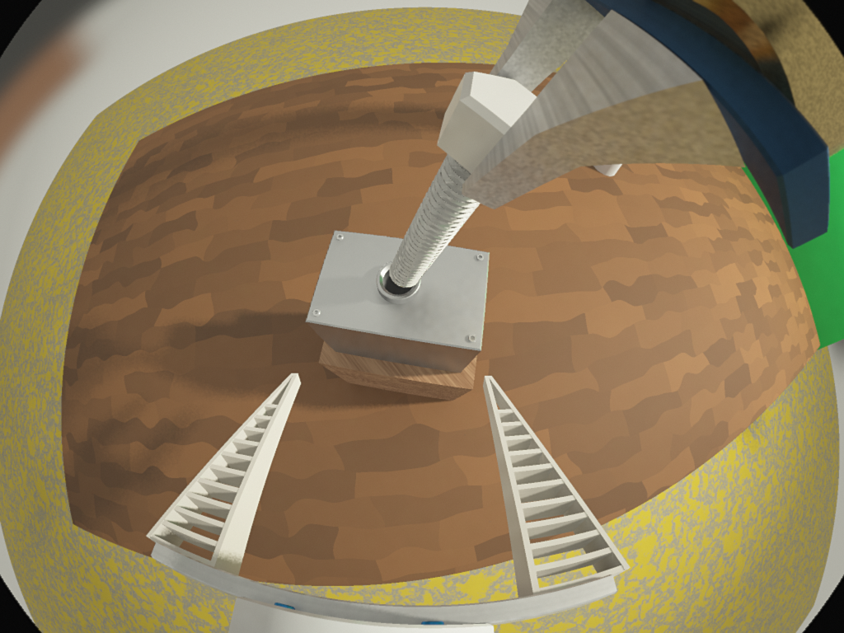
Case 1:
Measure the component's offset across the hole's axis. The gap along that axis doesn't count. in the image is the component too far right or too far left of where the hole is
too far right
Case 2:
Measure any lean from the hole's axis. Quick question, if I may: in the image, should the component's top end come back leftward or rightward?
It should come back 14.6° leftward.
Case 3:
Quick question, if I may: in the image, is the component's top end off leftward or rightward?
It is off 14.6° rightward.
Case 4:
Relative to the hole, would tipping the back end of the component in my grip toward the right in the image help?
No
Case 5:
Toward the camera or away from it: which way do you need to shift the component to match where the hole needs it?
Away
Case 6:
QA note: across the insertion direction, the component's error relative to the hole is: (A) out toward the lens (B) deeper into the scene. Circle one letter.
A
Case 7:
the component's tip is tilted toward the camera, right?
no
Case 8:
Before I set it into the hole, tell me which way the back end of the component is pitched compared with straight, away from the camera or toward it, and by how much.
Toward the camera by 5.2°
